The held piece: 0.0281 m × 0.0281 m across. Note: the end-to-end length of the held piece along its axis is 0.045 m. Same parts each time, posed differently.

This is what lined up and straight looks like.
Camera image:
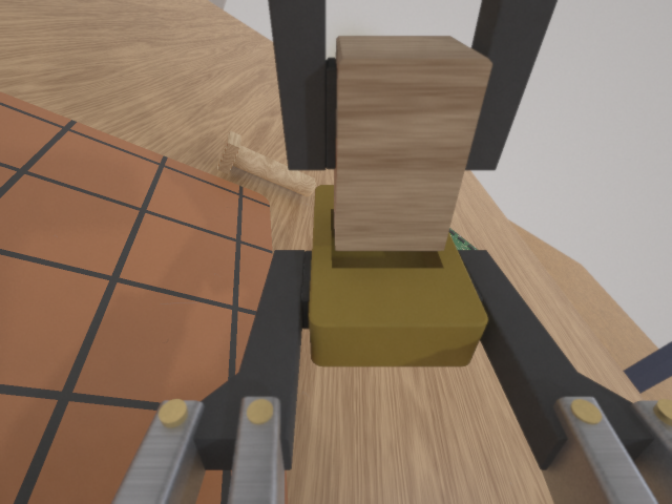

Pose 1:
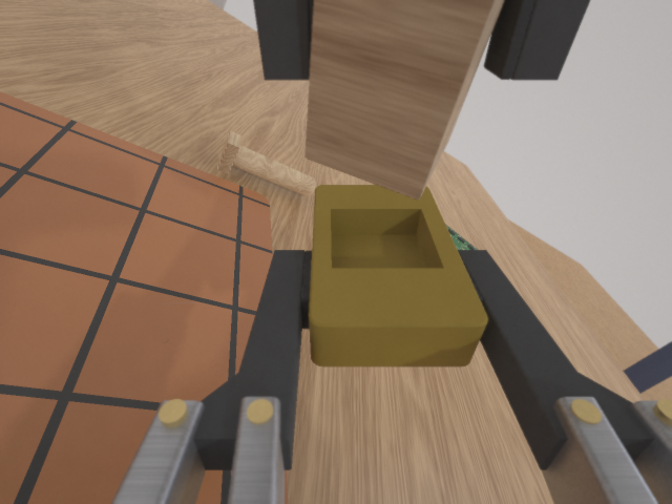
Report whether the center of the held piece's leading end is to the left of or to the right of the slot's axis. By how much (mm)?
2.6 mm left
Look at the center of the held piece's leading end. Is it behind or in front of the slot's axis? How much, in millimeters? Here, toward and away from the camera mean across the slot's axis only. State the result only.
1.2 mm in front
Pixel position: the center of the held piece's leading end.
(380, 151)
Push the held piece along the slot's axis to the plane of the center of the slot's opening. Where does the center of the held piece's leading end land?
(372, 236)
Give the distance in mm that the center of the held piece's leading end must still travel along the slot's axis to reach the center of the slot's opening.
26.5 mm

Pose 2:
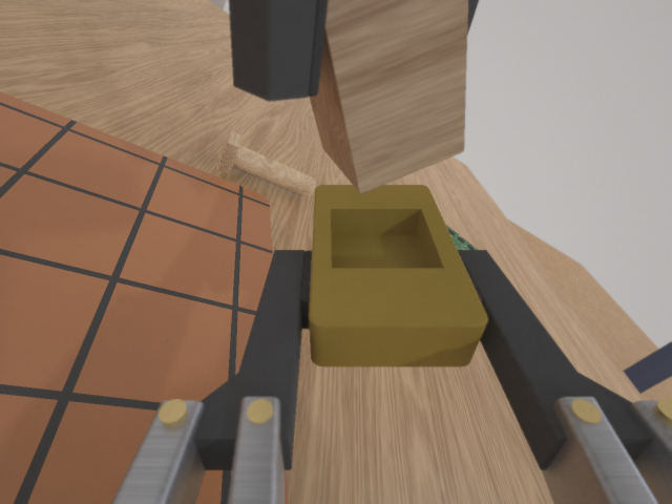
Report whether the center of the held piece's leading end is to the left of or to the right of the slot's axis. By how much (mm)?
1.0 mm left
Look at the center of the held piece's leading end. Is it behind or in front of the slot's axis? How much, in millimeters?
6.4 mm behind
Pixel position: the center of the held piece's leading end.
(387, 152)
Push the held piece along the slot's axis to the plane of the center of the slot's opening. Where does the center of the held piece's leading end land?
(379, 223)
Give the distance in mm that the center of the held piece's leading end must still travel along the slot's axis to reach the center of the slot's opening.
23.2 mm

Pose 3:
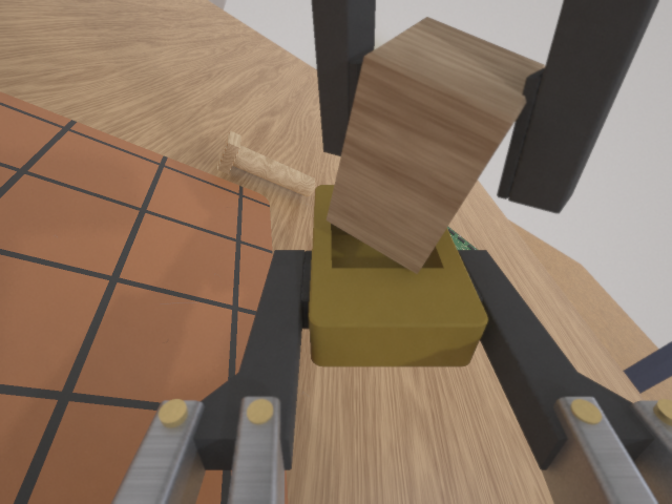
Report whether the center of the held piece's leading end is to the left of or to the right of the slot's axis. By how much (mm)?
2.6 mm right
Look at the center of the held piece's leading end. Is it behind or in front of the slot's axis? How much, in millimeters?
0.6 mm behind
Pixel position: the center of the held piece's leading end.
(392, 218)
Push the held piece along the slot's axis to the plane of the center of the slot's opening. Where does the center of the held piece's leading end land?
(390, 235)
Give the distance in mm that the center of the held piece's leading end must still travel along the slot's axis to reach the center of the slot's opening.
5.9 mm

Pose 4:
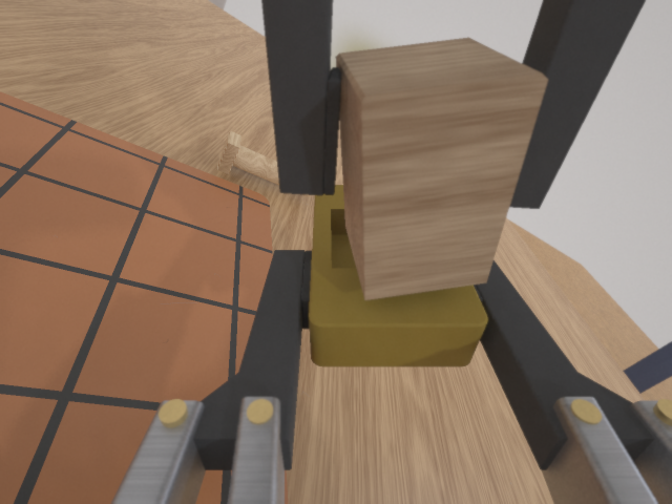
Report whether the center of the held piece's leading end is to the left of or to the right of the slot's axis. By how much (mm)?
8.0 mm right
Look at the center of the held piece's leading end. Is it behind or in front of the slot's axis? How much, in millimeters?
13.6 mm in front
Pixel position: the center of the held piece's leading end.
(408, 253)
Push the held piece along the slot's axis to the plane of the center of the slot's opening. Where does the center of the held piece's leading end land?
(405, 268)
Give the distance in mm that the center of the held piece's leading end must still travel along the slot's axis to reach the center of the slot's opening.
5.1 mm

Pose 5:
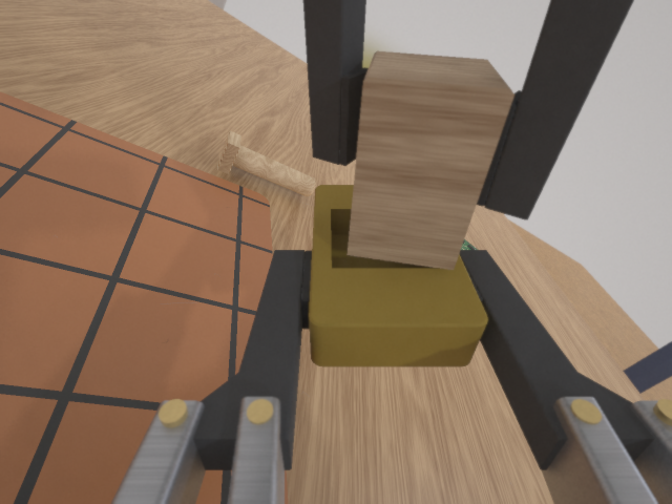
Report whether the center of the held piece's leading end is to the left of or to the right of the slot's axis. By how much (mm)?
5.4 mm right
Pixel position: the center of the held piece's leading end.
(400, 234)
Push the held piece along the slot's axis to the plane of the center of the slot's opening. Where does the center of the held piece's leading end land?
(399, 235)
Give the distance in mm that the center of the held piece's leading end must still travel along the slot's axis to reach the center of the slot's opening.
0.6 mm

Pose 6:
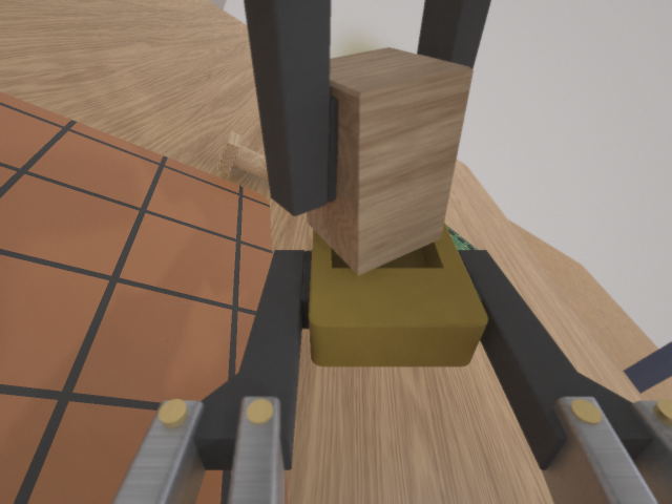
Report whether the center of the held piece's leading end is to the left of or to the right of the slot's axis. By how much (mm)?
3.0 mm left
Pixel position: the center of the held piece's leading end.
(371, 232)
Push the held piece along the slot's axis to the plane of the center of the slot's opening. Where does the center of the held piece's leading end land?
(371, 234)
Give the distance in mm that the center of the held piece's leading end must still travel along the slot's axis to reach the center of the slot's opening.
1.0 mm

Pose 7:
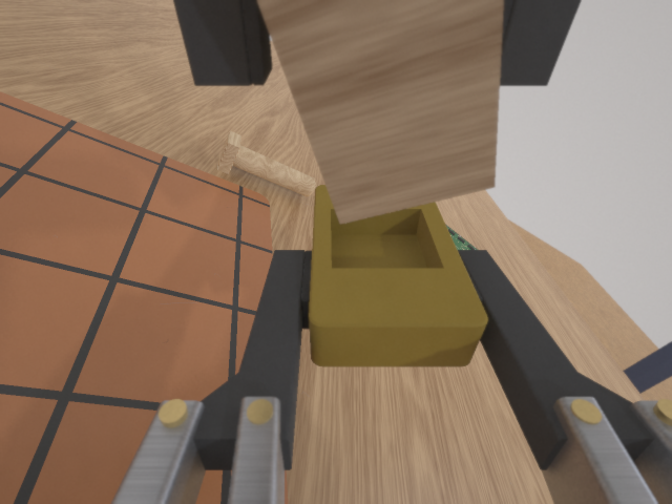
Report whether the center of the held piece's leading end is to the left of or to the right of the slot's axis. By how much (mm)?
2.9 mm right
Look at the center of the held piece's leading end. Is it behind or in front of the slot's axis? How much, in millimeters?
16.3 mm in front
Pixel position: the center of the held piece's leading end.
(402, 166)
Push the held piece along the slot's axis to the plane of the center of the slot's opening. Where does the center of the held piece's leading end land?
(387, 272)
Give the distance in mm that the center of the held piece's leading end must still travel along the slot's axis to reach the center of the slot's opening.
29.9 mm
